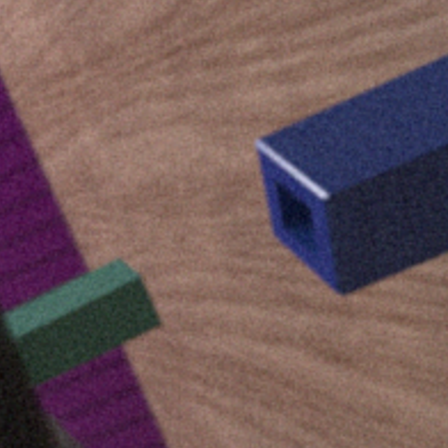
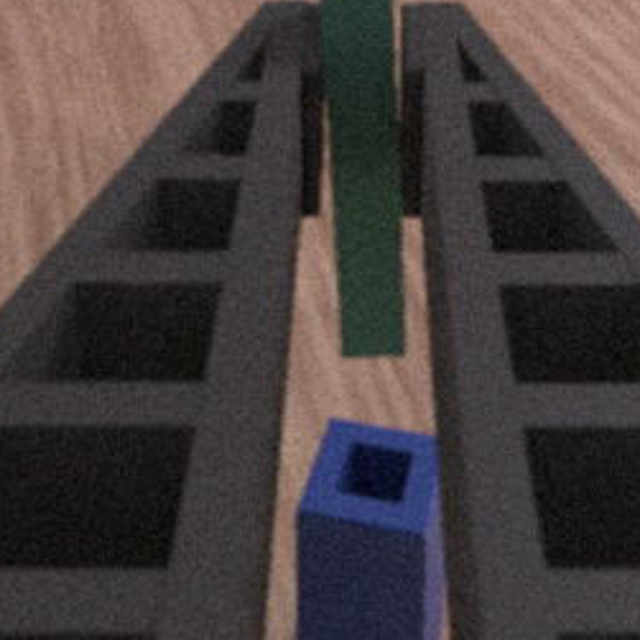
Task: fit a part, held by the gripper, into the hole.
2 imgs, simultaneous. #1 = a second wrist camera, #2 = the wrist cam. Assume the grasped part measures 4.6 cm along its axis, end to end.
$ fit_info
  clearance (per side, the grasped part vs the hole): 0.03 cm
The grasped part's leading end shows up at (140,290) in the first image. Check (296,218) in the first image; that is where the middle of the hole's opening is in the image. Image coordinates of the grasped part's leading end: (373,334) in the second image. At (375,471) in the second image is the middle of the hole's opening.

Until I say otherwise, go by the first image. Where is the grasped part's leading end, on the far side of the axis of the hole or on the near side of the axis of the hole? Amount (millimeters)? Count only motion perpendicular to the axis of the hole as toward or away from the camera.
0.2 mm to the near side
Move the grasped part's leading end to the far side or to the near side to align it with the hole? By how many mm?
0.2 mm to the far side
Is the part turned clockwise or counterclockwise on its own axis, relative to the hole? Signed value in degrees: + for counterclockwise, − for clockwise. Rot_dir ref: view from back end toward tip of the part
13
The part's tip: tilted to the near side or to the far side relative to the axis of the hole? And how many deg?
0°
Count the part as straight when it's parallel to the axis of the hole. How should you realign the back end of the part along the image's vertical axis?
Tilt it up
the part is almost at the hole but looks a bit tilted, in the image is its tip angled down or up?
its tip is angled up.
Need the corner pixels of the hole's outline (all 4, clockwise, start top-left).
(274,177), (310,207), (318,259), (283,228)
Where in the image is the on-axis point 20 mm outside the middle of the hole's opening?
(136,287)
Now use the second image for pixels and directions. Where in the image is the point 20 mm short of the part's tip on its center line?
(366,181)
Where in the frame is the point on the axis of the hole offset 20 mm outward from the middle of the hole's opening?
(377,330)
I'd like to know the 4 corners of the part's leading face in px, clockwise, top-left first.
(342,314), (405,311), (407,356), (341,359)
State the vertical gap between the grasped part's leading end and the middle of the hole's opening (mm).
19.8
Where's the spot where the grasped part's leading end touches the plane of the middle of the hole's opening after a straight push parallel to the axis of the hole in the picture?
(372,474)
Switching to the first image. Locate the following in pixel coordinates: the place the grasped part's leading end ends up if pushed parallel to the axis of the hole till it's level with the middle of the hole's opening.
(298,222)
